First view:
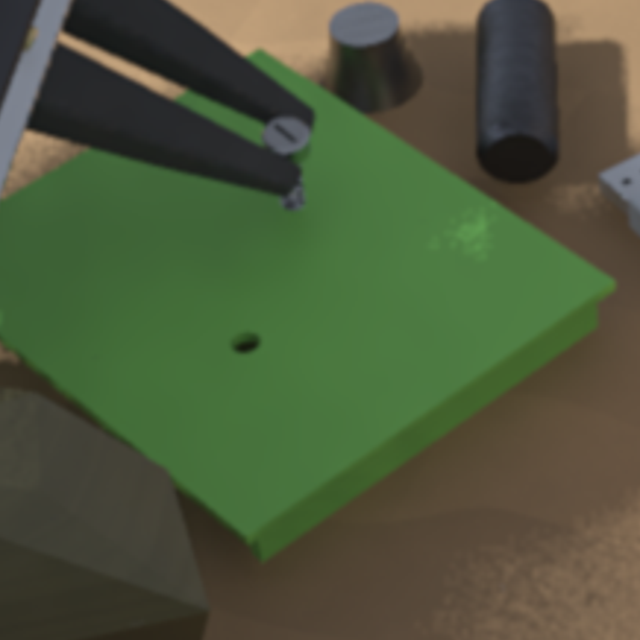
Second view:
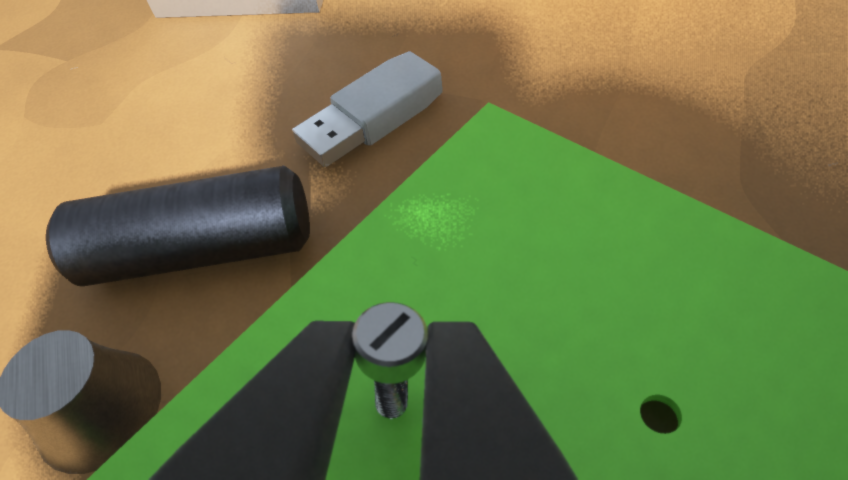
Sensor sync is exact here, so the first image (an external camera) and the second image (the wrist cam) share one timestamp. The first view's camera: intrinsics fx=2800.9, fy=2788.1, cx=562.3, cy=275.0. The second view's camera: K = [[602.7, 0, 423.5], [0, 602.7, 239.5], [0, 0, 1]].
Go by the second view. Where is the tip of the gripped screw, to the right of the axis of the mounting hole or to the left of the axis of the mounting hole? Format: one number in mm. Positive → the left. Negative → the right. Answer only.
40
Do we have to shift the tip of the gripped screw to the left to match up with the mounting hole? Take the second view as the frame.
no
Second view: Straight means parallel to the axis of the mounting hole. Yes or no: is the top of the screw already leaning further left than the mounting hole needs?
no
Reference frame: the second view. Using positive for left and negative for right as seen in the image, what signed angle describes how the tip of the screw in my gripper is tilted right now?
6.6°
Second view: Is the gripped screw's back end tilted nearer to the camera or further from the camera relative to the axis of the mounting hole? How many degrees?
further, 5.6 degrees
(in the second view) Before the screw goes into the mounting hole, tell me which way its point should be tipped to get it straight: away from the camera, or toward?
Away
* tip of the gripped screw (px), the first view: [293, 202]
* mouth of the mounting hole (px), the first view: [245, 342]
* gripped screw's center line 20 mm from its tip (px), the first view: [285, 137]
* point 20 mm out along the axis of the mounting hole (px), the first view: [231, 267]
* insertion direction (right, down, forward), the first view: [0.06, 0.74, 0.68]
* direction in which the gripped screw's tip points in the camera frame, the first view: [0.00, 0.64, 0.77]
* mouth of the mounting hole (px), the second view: [660, 413]
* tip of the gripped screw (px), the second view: [391, 404]
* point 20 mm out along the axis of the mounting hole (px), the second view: [697, 355]
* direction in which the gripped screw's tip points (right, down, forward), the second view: [-0.03, 0.64, 0.76]
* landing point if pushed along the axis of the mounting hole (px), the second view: [392, 407]
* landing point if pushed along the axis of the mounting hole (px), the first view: [294, 208]
